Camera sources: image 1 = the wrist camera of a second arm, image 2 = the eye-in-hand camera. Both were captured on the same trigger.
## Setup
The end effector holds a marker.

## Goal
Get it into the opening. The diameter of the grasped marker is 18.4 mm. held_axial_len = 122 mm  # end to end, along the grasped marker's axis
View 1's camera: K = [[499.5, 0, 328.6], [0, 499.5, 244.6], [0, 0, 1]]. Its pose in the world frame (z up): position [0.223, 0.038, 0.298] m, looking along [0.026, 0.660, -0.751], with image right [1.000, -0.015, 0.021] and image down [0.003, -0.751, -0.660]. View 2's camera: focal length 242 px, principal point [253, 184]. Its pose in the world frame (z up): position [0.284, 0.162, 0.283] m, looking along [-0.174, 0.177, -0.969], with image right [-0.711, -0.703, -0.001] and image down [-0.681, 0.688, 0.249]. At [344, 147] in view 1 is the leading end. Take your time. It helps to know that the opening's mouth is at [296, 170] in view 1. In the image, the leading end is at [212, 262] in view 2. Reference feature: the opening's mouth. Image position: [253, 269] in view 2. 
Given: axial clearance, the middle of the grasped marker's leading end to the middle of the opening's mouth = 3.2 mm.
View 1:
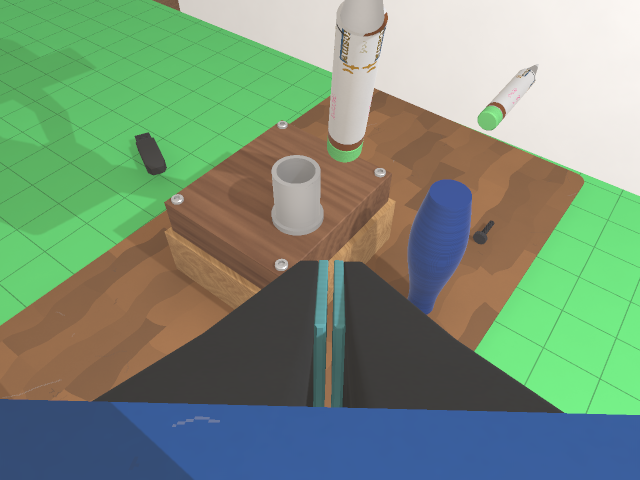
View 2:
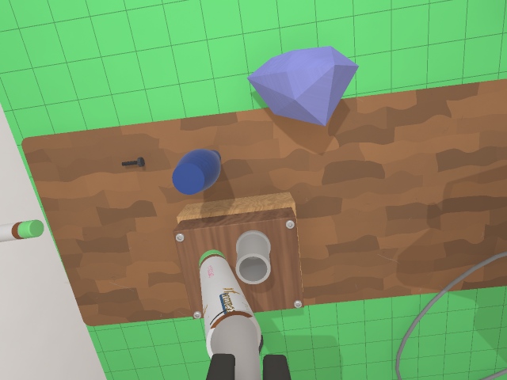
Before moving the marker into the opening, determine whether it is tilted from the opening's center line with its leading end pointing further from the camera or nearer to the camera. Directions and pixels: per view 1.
further

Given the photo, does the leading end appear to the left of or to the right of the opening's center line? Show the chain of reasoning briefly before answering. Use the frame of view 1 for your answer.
Leading end at [344, 147], opening at [296, 170]
Gap along the axis ≈ 3.2 mm
Pushed straight in, it lands at [343, 152]
Its miss has a component of 47.7 px to the right
Scale that way ≈ 1.92 px/mm
Offset = 47.7 / 1.92 = 24.8 mm
Final answer: right

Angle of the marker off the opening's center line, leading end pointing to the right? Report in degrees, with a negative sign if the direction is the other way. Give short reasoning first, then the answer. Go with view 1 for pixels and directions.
Leading end at [344, 147]
50 mm back along its center line: [352, 87]
If it were straight, that would be at [349, 58]
The difference has a component of 2.4 px to the right
At about 2.27 px/mm, that's 2.4 / 2.27 = 1.1 mm
Its rear end leans asin(1.1 / 50) = 1° that way, so its leading end points to the left
Final answer: -1

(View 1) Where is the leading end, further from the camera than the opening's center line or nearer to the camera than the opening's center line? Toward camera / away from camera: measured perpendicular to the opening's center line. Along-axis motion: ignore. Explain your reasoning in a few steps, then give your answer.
View 1: leading end at [344, 147], opening at [296, 170]
View 2: leading end at [212, 262], opening at [253, 269]
Let g be the gap along the axis, d the offset away from view 1's camera, and s the offset to the right in view 1
s ≈ 24.8 mm
In view 1 it looks 11.1 mm out along the axis: 0.76 g + 0.64 d - 0.04 s = 11.1
In view 2 it looks -28.2 mm across the axis (right is positive): -0.71 d - 0.71 s = -28.2
Solving: g = 3.3 mm, d = 14.9 mm
Final answer: further
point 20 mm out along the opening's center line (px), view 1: [294, 138]
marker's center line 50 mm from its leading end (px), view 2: [220, 291]
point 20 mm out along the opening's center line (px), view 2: [253, 287]
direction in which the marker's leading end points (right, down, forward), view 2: [-0.25, 0.03, 0.97]
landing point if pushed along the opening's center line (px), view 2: [213, 260]

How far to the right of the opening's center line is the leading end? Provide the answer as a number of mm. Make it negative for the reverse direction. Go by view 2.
-28.9

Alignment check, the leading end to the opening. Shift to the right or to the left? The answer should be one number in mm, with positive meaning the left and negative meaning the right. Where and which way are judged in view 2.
-28.9

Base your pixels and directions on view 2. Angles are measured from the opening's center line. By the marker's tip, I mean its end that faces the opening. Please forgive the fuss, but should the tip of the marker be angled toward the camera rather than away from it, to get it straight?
Yes

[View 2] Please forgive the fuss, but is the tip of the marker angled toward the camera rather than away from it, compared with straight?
No
